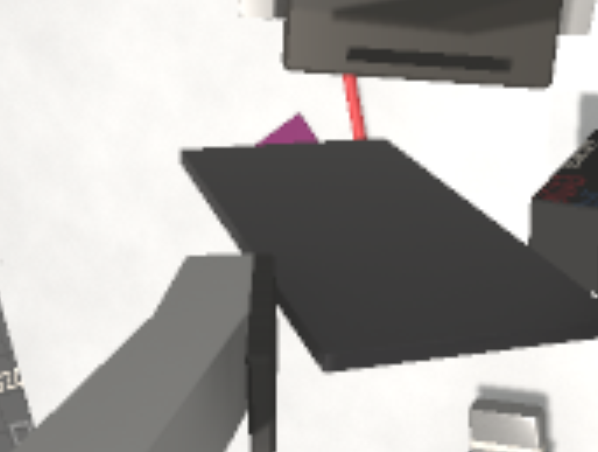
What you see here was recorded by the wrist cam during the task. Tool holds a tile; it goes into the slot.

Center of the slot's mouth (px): [429, 59]
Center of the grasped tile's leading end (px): [284, 149]
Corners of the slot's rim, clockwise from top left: [347, 46], [512, 58], [510, 72], [346, 60]
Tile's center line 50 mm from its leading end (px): [410, 275]
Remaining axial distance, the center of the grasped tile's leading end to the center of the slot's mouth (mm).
Unclear from nearly end-on: probably 42 to 67 mm. A look from the side would help.
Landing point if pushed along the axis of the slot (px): [285, 69]
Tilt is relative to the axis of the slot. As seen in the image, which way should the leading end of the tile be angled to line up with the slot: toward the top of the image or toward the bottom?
bottom
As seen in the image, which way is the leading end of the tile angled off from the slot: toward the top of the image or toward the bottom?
top
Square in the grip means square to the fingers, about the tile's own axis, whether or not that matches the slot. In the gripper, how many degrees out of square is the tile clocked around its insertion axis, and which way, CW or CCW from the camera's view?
5° CW
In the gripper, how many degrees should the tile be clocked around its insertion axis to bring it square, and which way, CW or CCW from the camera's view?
5° CCW
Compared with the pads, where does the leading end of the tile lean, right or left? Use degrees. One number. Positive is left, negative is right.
+18
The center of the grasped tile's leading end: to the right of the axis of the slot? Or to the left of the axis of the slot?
Left
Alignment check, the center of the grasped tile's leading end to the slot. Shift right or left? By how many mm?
Right, 32 mm
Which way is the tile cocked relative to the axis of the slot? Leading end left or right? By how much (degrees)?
Left, 18°
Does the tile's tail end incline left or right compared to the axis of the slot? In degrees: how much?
Right, 18°
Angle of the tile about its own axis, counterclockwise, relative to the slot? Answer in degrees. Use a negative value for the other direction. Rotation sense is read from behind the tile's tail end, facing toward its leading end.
+2
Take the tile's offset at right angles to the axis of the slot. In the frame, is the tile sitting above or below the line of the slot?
Below
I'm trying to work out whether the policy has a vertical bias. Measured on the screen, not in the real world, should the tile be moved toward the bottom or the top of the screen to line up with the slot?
Top
